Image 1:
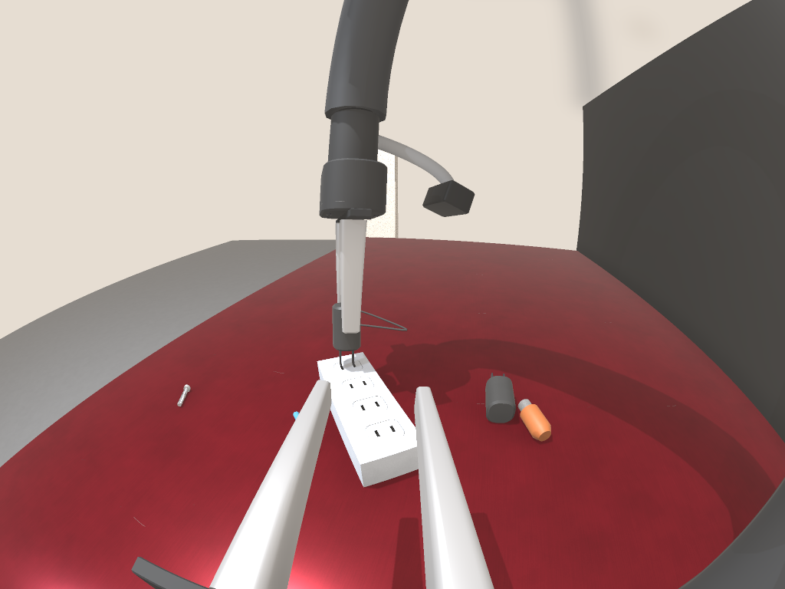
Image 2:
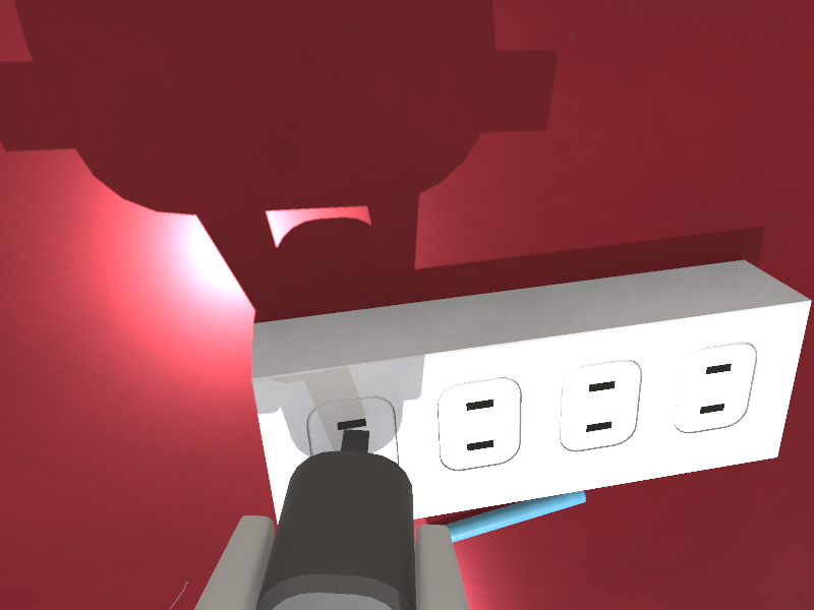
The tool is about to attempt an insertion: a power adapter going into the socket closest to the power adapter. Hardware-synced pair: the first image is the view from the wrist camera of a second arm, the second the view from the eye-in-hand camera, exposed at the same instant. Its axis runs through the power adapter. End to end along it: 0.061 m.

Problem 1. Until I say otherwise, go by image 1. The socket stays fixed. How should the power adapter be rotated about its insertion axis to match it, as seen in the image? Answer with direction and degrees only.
counterclockwise 8 degrees
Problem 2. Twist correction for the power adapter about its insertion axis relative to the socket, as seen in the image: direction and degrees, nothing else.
counterclockwise 8°
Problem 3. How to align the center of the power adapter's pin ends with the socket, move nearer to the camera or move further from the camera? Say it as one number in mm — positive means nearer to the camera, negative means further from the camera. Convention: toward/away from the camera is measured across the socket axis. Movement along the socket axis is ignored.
-0.2
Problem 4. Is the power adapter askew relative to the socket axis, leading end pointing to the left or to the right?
left
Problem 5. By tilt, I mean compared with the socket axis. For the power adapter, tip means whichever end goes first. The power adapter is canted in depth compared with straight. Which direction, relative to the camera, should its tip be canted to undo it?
Away from the camera
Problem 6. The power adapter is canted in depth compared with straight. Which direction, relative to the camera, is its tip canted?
Toward the camera
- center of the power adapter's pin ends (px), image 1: [346, 364]
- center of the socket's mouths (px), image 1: [348, 366]
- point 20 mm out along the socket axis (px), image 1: [346, 349]
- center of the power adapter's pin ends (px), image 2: [355, 454]
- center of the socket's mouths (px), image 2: [354, 445]
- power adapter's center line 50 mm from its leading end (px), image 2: [339, 599]
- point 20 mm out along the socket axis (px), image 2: [363, 497]
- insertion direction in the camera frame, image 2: [-0.17, -0.43, 0.89]
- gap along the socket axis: 2.4 mm
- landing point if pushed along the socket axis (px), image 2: [354, 448]
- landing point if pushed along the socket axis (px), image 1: [347, 366]
